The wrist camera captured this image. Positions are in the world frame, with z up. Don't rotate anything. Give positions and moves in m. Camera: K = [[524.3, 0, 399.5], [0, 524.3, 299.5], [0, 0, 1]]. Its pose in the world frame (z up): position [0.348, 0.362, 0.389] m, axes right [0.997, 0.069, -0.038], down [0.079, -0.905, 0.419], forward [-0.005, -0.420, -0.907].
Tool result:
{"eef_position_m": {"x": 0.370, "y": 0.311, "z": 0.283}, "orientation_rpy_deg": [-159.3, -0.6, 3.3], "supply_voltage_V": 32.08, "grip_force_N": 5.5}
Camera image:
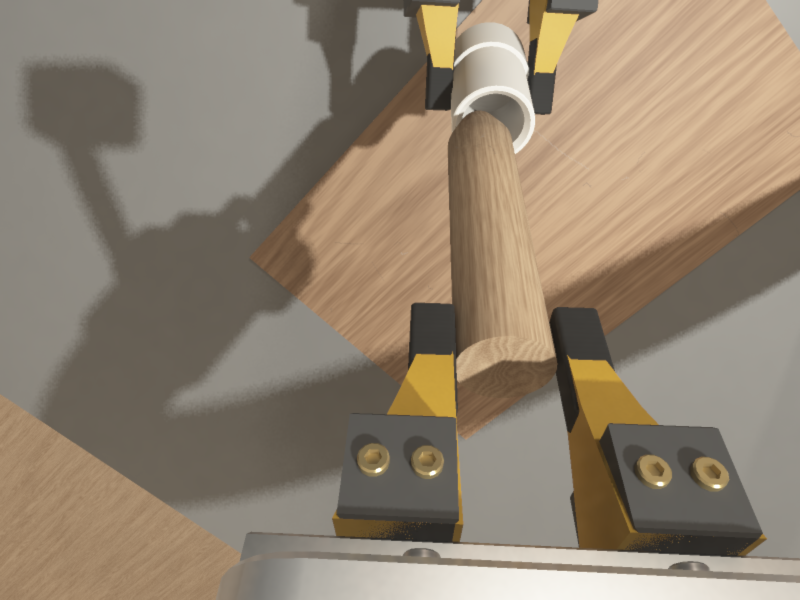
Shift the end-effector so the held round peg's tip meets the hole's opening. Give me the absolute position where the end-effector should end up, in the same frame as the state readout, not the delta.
{"x": 0.376, "y": 0.312, "z": 0.280}
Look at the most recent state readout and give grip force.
5.5 N
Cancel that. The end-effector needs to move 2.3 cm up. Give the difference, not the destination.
{"x": 0.000, "y": 0.000, "z": 0.023}
